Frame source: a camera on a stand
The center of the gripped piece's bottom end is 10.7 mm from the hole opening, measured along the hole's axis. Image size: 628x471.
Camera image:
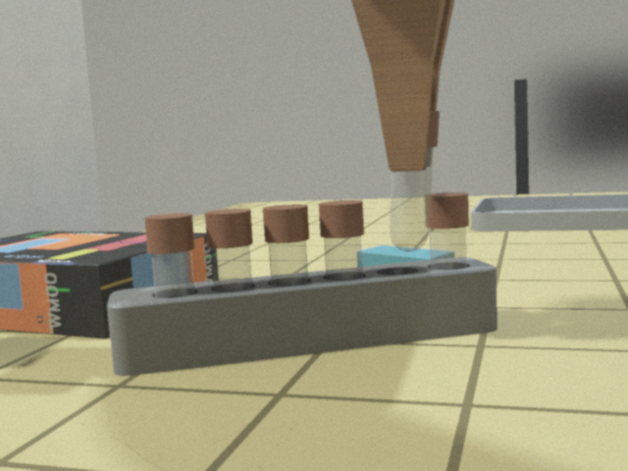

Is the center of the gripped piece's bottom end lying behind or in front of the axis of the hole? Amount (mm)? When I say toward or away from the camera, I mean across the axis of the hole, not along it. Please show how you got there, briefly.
Lower end at (407, 251), hole at (397, 271)
Gap along the axis ≈ 10.7 mm
Pushed straight in, it lands at (408, 278)
Its miss has a component of 8.3 px toward the viewer
Scale that way ≈ 0.52 px/mm
Offset = 8.3 / 0.52 = 16.0 mm
Final answer: In front, 16.0 mm
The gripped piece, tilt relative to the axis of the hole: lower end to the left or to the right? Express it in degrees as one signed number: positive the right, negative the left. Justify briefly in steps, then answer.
Lower end at (407, 251)
20 mm back along its center line: (410, 198)
If it were straight, that would be at (405, 198)
The difference has a component of 5.0 px to the right
At about 2.71 px/mm, that's 5.0 / 2.71 = 1.8 mm
Its top leans asin(1.8 / 20) = 5° that way, so its lower end points to the left
Final answer: -5
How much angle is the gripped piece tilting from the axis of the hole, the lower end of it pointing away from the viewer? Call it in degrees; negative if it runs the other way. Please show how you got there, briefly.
If it were straight, the gripped piece would be seen about 80° from end-on
It's seen about 79° from end-on
Its top leans 80 - 79 = 1° toward the viewer, so its lower end points away from the viewer
Final answer: 1
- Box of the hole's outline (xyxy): [375, 266, 419, 275]
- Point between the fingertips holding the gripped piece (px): (411, 168)
